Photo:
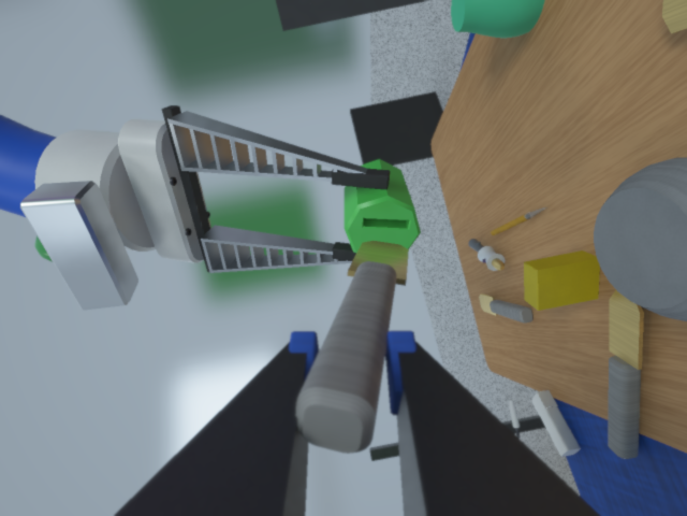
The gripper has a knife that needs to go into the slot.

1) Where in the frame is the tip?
(386, 243)
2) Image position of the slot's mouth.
(386, 224)
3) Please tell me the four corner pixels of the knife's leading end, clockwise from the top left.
(373, 240), (399, 244), (399, 246), (373, 242)
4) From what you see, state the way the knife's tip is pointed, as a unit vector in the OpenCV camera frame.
[0.20, -0.32, 0.93]
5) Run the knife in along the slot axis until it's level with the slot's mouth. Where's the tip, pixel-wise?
(382, 222)
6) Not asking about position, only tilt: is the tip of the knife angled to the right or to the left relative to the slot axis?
right
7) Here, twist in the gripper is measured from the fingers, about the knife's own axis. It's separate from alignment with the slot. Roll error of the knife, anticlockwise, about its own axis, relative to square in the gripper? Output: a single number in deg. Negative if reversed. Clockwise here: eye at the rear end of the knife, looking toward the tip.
-6.8
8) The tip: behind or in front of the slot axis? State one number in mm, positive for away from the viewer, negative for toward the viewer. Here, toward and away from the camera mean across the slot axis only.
-1
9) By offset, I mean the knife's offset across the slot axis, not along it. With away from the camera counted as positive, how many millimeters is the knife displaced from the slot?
-1 mm
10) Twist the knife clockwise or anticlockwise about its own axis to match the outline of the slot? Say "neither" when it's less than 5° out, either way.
neither
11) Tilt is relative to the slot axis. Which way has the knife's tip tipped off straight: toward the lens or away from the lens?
Away from the lens, by 19.2°.
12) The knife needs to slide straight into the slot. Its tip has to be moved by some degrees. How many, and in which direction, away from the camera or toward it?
19.2 degrees, toward the camera.
